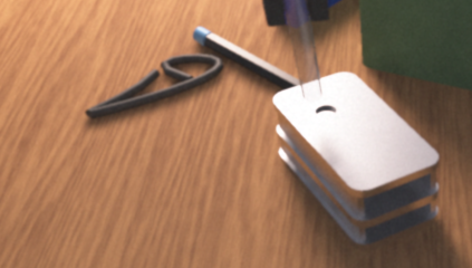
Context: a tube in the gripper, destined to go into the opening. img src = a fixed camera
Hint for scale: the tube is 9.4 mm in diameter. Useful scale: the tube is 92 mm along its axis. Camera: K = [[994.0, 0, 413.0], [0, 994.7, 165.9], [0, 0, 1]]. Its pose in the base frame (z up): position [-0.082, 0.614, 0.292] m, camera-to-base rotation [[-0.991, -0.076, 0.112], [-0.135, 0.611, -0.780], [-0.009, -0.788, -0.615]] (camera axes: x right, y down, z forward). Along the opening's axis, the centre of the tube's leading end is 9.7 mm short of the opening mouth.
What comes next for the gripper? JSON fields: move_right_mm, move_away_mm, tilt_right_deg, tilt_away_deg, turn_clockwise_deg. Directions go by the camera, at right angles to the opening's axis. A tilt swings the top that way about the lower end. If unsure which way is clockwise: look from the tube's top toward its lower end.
{"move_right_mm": 5.3, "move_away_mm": 0.2, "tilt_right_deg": 3, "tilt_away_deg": 20, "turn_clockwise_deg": 0}
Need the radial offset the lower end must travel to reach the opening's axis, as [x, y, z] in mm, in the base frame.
[-5.1, -1.6, 0.0]
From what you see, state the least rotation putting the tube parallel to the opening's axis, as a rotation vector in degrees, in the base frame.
[21, 2, 0]
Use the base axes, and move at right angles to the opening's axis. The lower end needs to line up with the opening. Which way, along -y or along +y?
-y
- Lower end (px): (312, 94)
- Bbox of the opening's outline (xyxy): [314, 104, 336, 117]
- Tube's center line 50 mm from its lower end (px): (299, 22)
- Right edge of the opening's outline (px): (336, 109)
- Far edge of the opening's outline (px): (325, 104)
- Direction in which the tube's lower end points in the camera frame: [0.02, 0.52, 0.85]
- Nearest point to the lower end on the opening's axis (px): (324, 93)
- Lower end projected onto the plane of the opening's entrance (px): (314, 112)
